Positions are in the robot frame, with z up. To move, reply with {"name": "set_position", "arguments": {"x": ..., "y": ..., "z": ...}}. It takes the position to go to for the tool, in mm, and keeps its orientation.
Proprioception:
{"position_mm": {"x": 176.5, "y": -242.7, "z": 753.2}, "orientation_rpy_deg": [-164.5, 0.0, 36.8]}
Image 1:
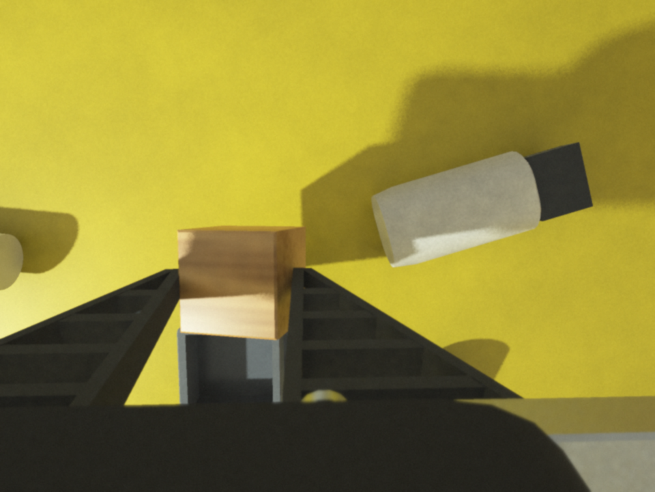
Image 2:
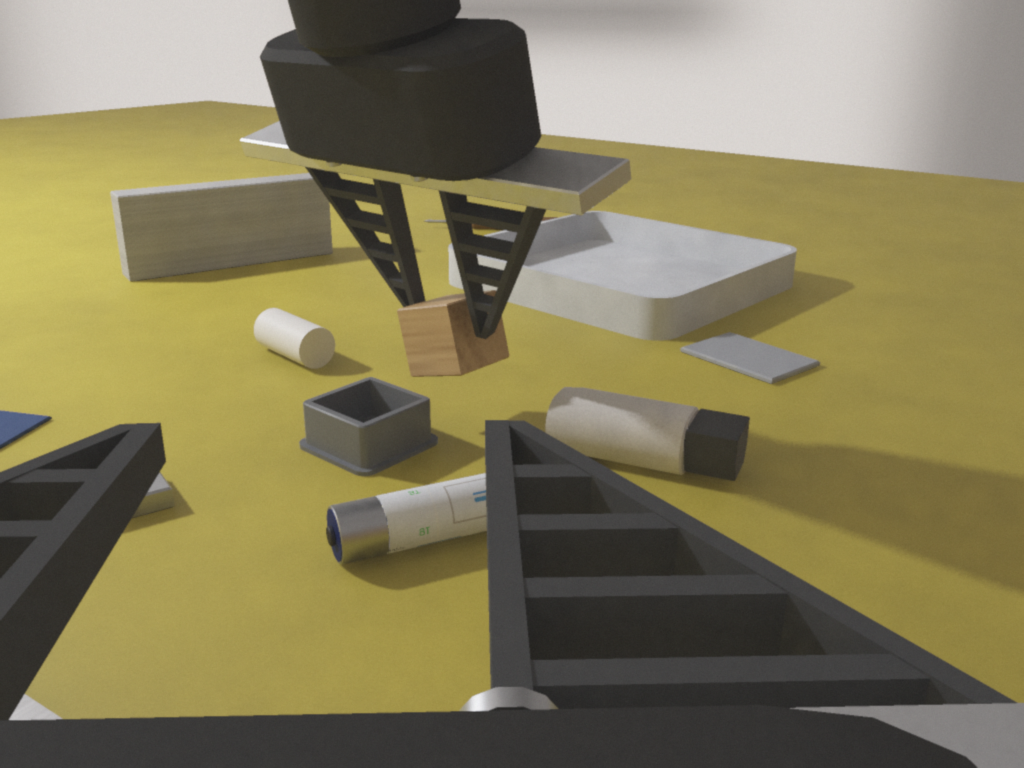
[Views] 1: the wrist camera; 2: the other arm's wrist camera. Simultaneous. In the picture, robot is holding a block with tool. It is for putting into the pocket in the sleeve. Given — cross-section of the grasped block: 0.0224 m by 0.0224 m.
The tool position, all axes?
{"x": 176.5, "y": -242.7, "z": 753.2}
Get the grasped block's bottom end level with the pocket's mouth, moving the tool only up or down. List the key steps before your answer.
Now at {"x": 176.5, "y": -242.7, "z": 753.2}
Move by {"x": 0.0, "y": 0.0, "z": -4.4}
x: 176.5 + 0.0 = 176.5
y: -242.7 + 0.0 = -242.7
z: 753.2 - 4.4 = 748.8
So: {"name": "set_position", "arguments": {"x": 176.5, "y": -242.7, "z": 748.8}}
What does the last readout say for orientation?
[-164.5, 0.0, 36.8]
